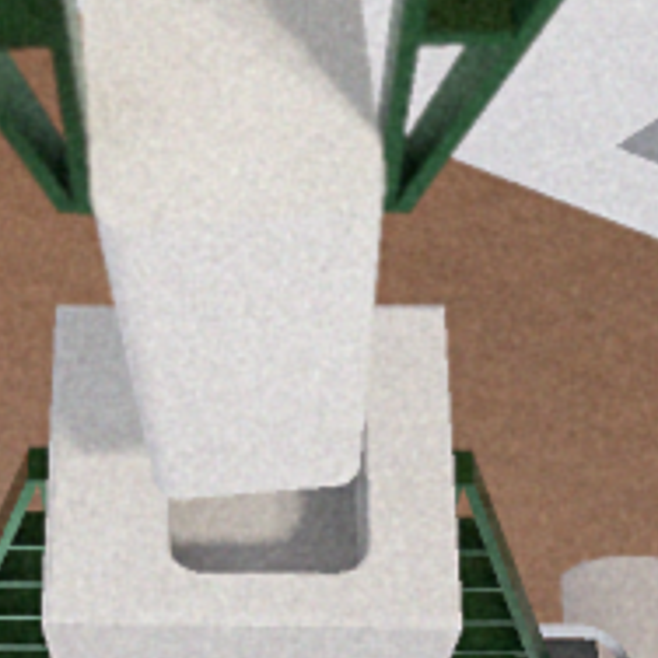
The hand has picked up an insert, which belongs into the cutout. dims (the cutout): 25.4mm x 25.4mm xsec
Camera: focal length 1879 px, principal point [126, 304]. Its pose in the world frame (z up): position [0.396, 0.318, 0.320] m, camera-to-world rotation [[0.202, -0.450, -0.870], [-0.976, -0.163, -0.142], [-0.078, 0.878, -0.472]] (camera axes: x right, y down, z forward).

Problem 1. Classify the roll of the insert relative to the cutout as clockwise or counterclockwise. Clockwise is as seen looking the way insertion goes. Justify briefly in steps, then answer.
Across its tip, its midline runs from [148, 403] to [352, 386]
Matched to the cutout, that would run from [148, 396] to [352, 394]
So it's rolled about 5° counterclockwise
Final answer: Counterclockwise
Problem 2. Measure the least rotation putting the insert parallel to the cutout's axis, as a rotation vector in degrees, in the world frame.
[0, 2, -2]
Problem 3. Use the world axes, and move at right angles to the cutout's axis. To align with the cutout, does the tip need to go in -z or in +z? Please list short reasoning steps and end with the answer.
Move right ≈ 2.6 mm, along [0.24, -0.97, 0.01]
Move away from the camera ≈ 1.7 mm, along [0.04, 0.00, -1.00]
z: 2.6 × 0.01 + 1.7 × -1.0 = -1.7 mm
Final answer: -z
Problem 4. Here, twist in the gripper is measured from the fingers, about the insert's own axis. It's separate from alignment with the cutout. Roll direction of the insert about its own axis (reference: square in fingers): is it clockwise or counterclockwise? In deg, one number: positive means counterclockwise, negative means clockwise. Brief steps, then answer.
Across its tip, its midline runs from [148, 403] to [352, 386]
Square in the fingers, that would run from [148, 396] to [352, 394]
So it's rolled about 5° counterclockwise
Final answer: 5
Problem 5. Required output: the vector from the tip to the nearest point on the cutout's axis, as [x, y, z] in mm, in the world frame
[0.7, -2.6, -1.6]
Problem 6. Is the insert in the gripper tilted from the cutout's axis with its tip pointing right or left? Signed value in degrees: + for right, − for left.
2
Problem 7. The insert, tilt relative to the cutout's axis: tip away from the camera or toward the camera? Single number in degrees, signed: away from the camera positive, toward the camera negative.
2
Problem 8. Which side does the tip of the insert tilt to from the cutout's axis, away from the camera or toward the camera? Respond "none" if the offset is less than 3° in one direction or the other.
none
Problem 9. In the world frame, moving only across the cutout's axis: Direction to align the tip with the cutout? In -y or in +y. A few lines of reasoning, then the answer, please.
Move right ≈ 2.6 mm, along [0.24, -0.97, 0.01]
Move away from the camera ≈ 1.7 mm, along [0.04, 0.00, -1.00]
y: 2.6 × -0.97 + 1.7 × 0.0 = -2.5 mm
Final answer: -y
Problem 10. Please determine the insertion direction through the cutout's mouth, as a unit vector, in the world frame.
[-0.97, -0.24, -0.04]
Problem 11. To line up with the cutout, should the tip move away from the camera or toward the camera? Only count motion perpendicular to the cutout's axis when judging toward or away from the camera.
Away
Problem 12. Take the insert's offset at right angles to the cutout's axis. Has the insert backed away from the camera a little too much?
No
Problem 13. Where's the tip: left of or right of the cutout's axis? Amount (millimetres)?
Left, 2.6 mm
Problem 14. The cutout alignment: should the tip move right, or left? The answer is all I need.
Right
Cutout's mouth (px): [267, 476]
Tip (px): [249, 395]
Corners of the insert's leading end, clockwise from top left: [141, 311], [341, 293], [363, 483], [154, 500]
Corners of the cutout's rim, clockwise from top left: [169, 385], [363, 386], [370, 572], [167, 570]
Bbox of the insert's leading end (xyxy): [141, 293, 363, 500]
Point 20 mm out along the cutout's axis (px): [271, 415]
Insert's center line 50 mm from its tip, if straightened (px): [259, 173]
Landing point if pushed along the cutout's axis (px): [246, 487]
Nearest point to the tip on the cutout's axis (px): [273, 383]
